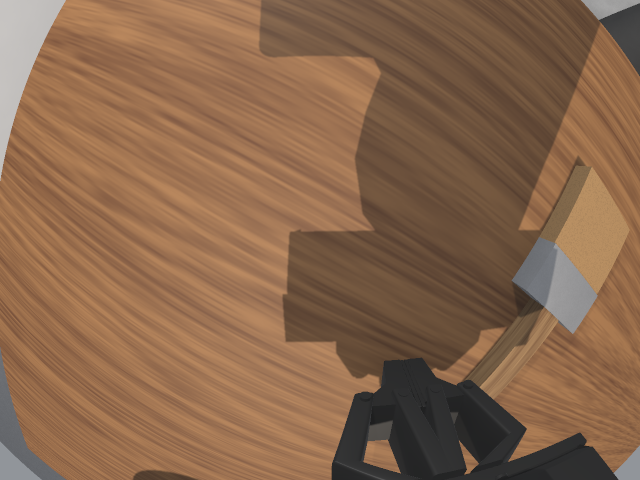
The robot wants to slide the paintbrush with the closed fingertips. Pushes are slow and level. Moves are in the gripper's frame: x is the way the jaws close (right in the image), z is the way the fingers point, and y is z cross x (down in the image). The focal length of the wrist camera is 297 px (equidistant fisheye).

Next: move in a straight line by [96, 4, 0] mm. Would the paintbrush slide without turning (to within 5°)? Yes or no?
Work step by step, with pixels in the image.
The push goes from [400, 377] to [548, 357].
In the image, it goes mostly right.
The center of mass is at [550, 302].
The push's line passes below the center of mass.
Pushing right, below the center of mass, turns it counterclockwise.
Answer: No
